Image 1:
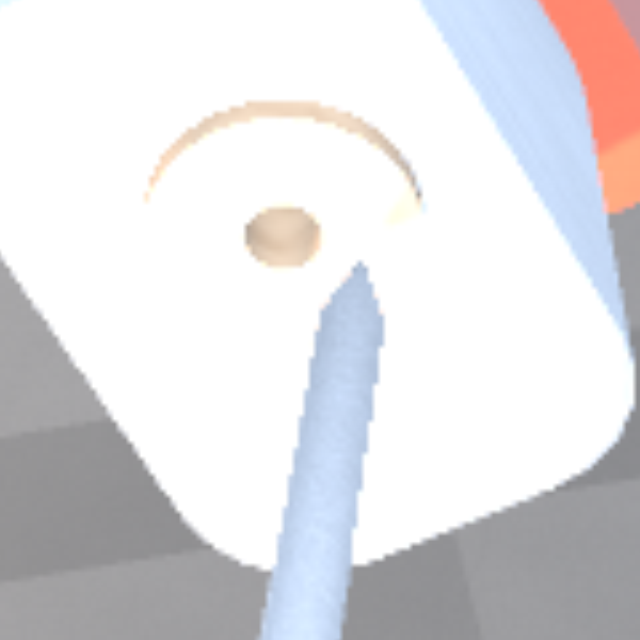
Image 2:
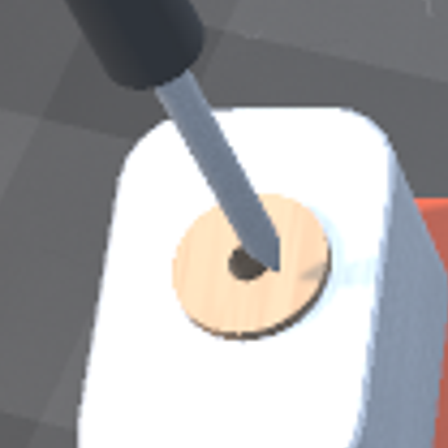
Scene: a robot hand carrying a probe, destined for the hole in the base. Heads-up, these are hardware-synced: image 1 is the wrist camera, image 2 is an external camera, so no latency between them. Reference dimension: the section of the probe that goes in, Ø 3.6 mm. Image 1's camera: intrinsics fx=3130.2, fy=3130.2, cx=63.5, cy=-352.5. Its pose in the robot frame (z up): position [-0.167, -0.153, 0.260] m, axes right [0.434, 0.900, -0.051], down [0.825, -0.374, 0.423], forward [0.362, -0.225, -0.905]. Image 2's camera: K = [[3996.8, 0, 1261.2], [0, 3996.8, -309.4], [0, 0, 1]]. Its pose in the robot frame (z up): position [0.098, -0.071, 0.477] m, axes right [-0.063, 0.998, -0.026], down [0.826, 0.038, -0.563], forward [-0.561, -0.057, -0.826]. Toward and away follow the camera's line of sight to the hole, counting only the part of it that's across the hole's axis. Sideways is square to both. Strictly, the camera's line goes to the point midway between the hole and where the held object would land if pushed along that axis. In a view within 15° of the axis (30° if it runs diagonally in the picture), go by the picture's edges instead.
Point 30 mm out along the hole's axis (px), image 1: (291, 620)
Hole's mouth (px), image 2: (249, 261)

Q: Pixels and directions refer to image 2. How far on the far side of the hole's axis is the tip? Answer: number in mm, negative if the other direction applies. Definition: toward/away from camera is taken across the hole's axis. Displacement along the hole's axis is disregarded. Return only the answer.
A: -4
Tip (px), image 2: (277, 270)
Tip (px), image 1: (360, 266)
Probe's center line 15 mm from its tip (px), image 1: (334, 430)
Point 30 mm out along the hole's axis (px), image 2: (174, 119)
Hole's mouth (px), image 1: (283, 237)
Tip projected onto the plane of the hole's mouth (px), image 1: (359, 240)
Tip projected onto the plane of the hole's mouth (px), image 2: (282, 280)

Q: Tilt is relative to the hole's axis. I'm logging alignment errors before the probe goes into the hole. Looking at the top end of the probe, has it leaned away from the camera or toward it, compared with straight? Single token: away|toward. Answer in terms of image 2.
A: away
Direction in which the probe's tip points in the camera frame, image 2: [0.11, 0.64, 0.76]
